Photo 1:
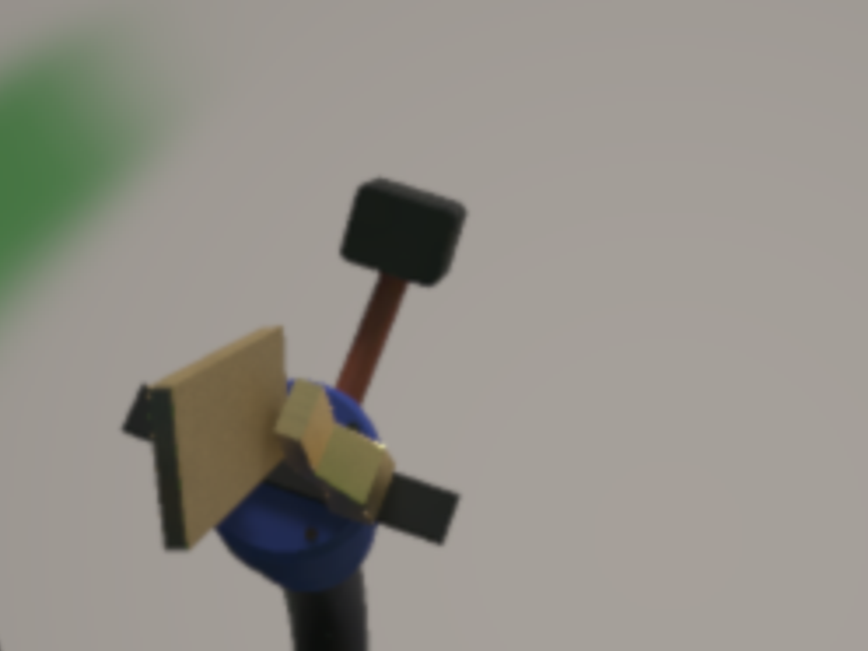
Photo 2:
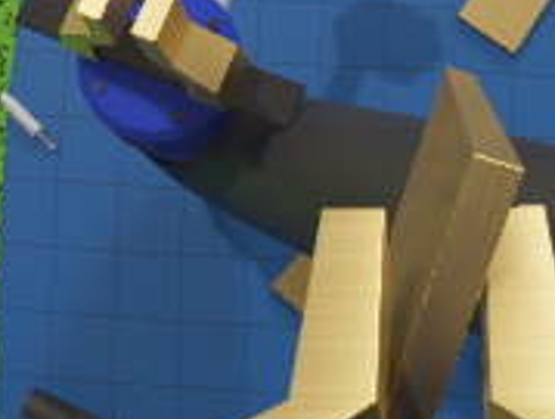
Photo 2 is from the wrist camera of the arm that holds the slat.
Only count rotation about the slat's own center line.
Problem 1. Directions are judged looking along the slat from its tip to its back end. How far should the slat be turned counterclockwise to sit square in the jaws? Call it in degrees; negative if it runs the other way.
-19
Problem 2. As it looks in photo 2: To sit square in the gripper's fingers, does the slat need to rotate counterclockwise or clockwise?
Counterclockwise
